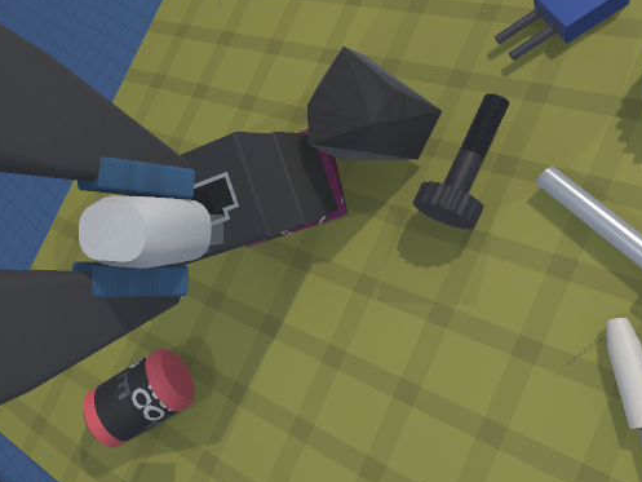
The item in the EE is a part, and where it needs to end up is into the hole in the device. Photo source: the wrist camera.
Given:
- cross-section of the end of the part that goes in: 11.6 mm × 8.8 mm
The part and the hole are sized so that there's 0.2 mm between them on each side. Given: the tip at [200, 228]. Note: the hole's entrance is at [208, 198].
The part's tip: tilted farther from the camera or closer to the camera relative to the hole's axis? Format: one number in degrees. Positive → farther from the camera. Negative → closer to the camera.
5
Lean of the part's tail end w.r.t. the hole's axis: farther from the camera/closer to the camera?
Closer
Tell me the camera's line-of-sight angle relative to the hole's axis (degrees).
24
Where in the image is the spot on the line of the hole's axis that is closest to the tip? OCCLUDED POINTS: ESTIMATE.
[192, 201]
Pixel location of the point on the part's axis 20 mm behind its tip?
[165, 229]
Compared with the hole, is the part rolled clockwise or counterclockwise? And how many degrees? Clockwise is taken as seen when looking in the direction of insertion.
20° clockwise
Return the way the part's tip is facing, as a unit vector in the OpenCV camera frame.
[0.32, -0.04, 0.95]
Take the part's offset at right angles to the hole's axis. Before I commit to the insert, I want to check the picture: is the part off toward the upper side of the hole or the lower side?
It's off toward the lower side in the picture.
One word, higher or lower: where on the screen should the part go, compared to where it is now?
higher
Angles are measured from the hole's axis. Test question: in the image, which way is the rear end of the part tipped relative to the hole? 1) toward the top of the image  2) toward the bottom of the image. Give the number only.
1
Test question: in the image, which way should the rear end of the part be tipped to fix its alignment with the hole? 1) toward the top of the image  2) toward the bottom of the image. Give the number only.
2
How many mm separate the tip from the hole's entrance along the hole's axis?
9 mm
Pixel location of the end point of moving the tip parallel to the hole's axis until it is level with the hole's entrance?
[215, 223]
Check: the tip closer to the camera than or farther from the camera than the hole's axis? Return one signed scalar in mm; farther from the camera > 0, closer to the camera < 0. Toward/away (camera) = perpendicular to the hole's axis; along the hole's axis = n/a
0
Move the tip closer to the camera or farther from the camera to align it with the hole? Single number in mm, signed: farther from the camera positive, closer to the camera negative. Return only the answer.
0
